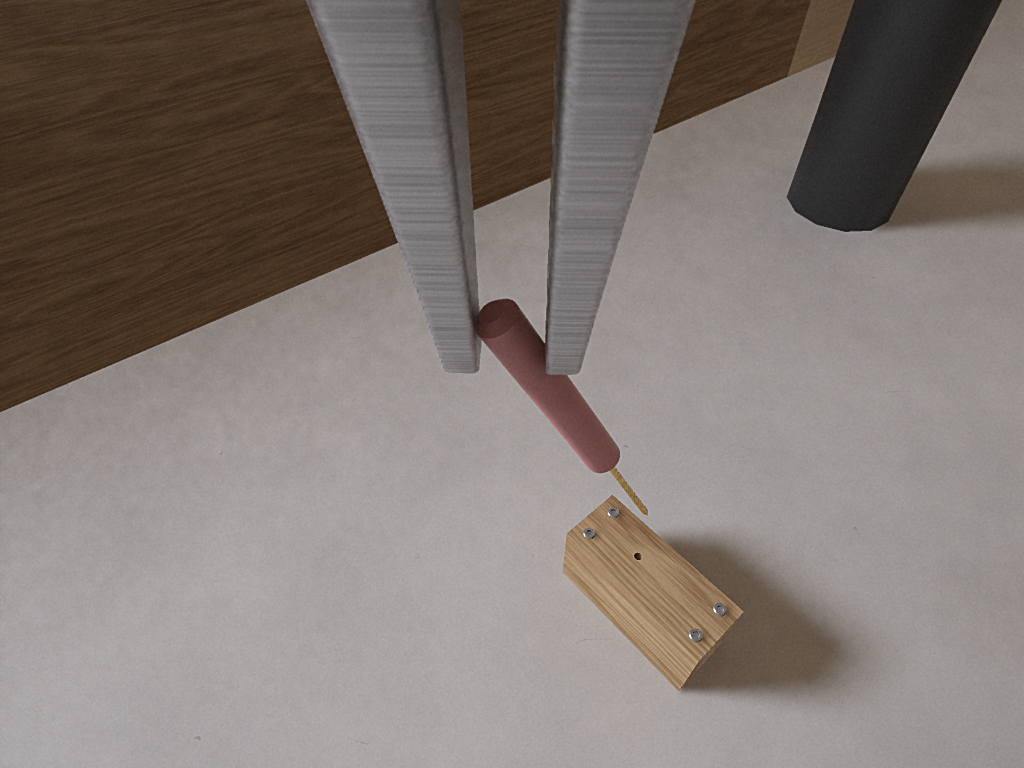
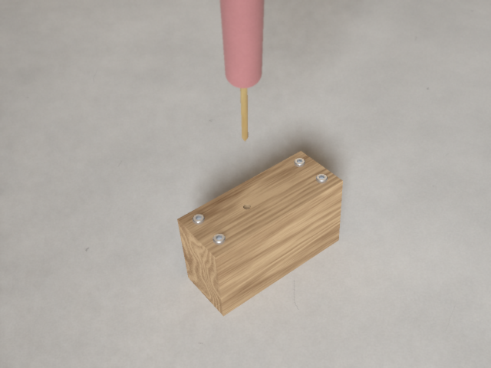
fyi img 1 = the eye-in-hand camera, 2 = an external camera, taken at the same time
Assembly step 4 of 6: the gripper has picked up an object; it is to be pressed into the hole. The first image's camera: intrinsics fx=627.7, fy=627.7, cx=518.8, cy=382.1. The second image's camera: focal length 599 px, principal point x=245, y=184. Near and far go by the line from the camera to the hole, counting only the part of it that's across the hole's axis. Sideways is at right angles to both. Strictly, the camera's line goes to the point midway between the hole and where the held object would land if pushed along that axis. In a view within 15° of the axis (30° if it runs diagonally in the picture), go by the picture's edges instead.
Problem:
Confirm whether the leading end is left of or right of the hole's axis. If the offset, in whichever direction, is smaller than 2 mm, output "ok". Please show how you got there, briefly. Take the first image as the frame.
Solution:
Leading end at x=647, y=514, hole at x=638, y=556
Gap along the axis ≈ 30.9 mm
Pushed straight in, it lands at x=634, y=559
Its miss has a component of 3.1 px left
Scale that way ≈ 3.02 px/mm
Offset = 3.1 / 3.02 = 1.0 mm
Answer: ok
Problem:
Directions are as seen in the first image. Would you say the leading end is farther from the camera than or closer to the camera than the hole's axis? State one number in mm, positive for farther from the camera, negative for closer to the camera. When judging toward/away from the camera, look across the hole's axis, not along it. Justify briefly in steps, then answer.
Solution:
The first image: leading end at x=647, y=514, hole at x=638, y=556
The second image: leading end at x=245, y=141, hole at x=247, y=206
Let g be the gap along the axis, d the offset away from the first image's camera, and s the offset to the right in the first image
s ≈ -1.0 mm
In the first image it looks 12.6 mm out along the axis: 0.46 g + 0.89 d = 12.6
In the second image it looks 21.0 mm out along the axis: 0.72 g + 0.34 d + 0.61 s = 21.0
Solving: g = 30.9 mm, d = -1.8 mm
Answer: -1.8
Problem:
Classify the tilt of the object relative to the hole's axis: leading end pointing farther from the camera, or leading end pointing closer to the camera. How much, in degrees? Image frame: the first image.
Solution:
Farther, 14°
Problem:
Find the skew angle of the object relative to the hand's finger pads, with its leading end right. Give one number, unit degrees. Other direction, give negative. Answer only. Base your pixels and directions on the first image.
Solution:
+26
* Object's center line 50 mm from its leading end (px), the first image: x=588, y=438
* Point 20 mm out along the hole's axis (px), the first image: x=646, y=528
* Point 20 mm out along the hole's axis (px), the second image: x=243, y=163
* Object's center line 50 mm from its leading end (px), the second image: x=243, y=49
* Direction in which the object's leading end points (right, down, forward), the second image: [0.01, 0.38, 0.93]
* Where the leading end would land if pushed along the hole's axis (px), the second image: x=249, y=209
